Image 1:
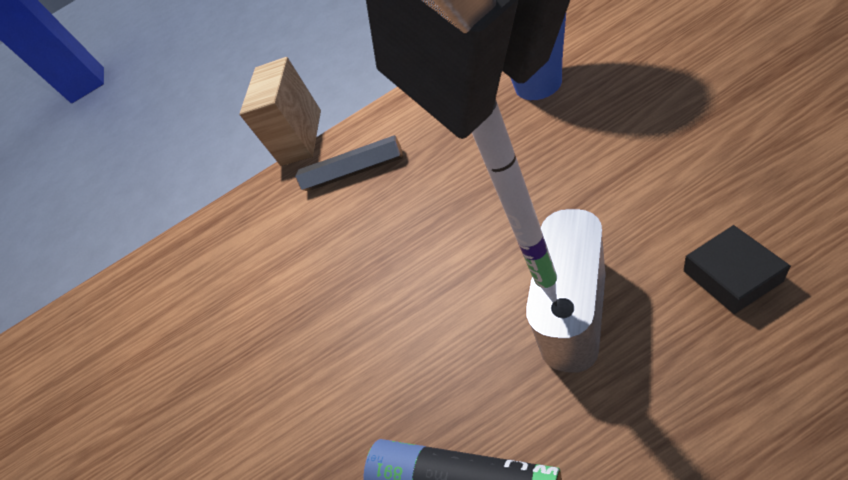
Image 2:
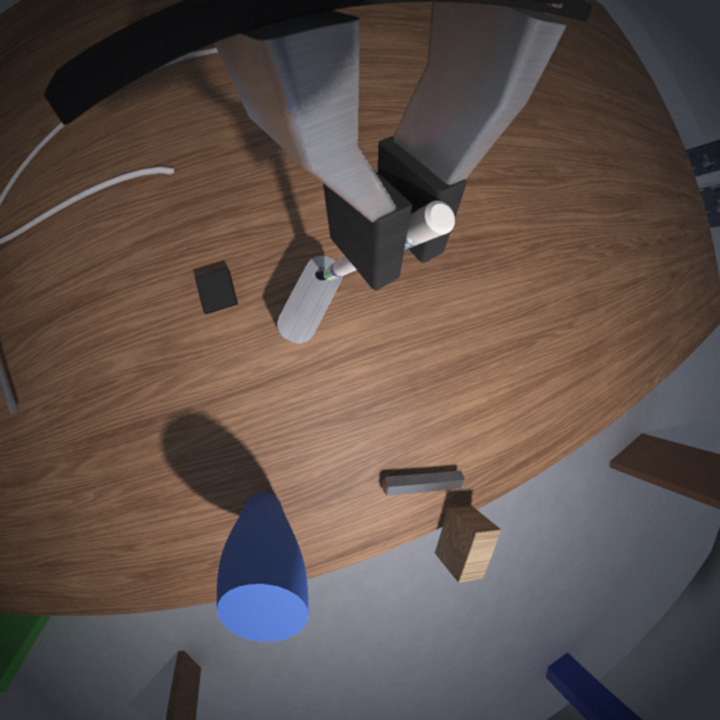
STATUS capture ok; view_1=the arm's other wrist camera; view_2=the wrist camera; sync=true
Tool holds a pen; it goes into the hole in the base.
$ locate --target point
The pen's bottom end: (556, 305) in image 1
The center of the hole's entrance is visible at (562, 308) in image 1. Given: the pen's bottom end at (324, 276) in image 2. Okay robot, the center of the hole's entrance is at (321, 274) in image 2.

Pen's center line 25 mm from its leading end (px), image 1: (541, 267)
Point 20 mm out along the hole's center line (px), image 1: (556, 280)
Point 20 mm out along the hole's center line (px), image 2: (326, 267)
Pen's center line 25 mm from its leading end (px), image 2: (333, 272)
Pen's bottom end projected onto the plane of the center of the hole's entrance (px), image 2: (324, 276)
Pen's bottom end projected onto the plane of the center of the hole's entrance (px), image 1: (556, 305)
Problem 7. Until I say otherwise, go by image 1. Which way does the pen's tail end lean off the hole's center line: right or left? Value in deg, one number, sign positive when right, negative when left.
-3.5
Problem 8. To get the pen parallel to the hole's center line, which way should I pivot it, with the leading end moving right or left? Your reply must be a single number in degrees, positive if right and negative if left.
-3.5
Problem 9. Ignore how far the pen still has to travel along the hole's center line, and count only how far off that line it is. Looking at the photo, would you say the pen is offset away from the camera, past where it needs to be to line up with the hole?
Yes
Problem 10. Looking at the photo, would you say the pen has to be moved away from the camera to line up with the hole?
No
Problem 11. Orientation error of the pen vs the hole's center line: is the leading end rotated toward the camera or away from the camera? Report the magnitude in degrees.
3.1° toward
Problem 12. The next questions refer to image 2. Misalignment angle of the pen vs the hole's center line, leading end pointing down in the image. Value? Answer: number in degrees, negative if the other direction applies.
-3.6
